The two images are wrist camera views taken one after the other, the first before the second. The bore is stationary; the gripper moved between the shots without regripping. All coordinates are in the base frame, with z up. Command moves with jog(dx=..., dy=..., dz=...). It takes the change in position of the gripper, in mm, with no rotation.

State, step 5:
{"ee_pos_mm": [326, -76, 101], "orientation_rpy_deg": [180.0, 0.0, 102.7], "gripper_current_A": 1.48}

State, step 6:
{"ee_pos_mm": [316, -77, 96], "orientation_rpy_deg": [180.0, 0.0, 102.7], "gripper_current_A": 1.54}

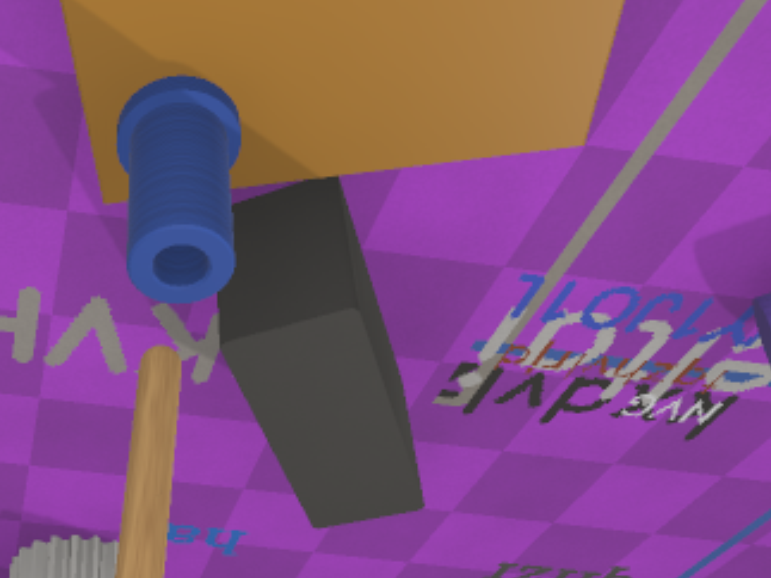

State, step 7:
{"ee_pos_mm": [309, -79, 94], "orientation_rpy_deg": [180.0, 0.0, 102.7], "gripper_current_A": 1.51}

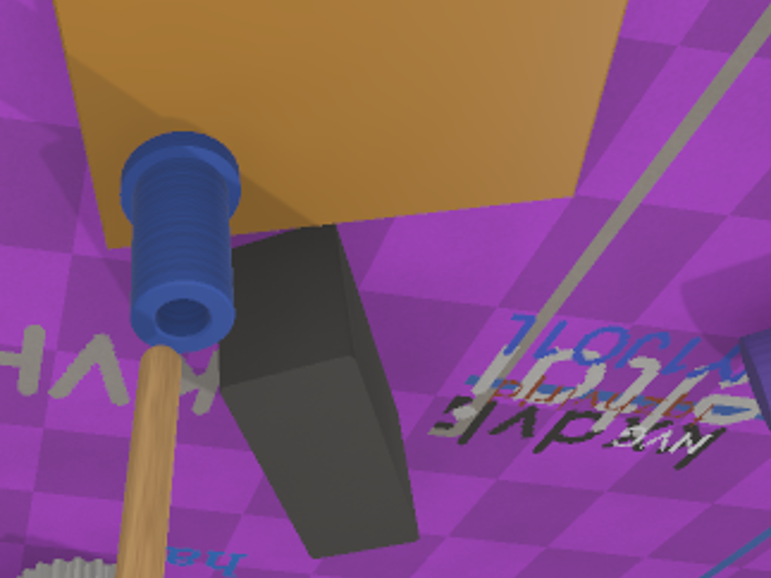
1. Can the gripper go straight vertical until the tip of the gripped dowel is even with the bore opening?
jog(dx=0, dy=0, dz=-2)
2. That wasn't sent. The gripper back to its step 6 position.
jog(dx=7, dy=2, dz=2)
